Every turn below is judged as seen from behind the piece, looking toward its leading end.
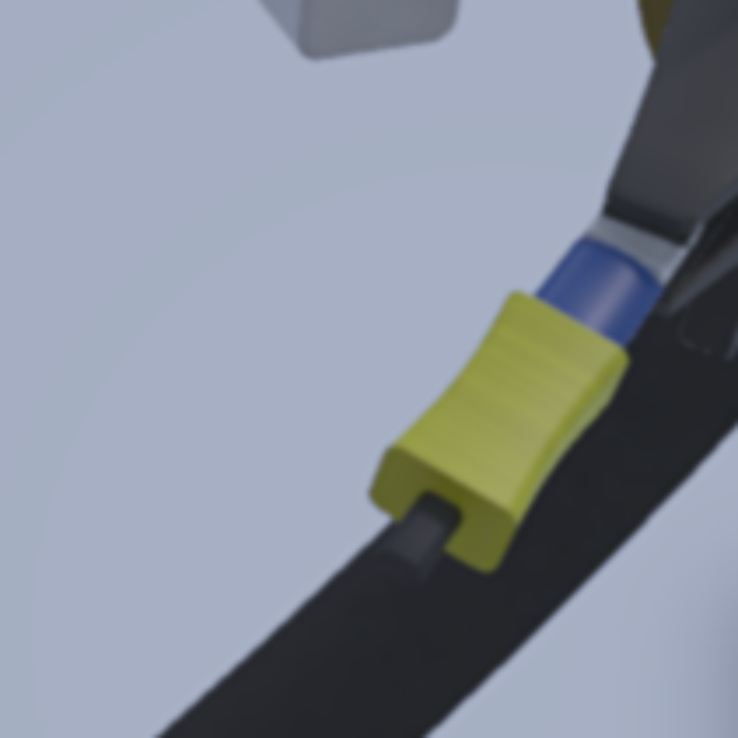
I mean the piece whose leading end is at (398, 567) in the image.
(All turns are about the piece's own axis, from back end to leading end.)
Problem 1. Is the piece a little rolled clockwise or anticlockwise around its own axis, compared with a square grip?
anticlockwise
